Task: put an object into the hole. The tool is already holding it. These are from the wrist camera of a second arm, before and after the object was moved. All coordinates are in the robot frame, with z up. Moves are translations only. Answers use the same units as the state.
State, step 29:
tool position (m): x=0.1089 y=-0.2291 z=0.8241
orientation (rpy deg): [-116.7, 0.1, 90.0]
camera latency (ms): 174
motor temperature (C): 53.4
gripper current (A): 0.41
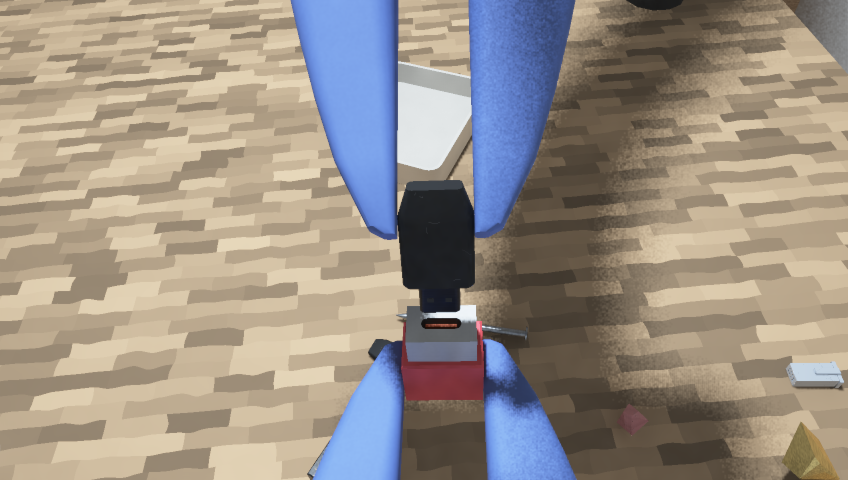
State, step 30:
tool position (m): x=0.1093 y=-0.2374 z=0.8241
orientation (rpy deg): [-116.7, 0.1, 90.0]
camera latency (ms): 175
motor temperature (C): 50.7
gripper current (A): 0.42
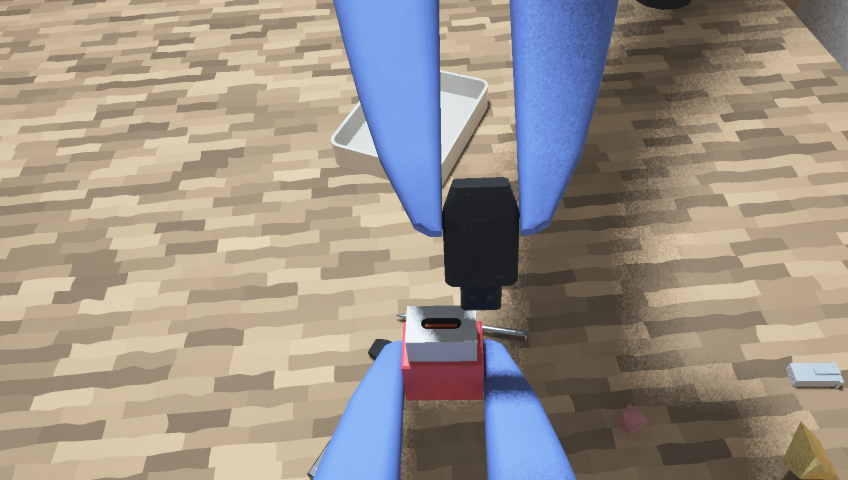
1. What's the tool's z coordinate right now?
0.8241

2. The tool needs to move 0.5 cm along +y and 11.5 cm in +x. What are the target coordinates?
x=0.2243 y=-0.2324 z=0.8241

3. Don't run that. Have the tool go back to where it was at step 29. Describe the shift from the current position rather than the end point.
x=-0.0004 y=0.0083 z=0.0000
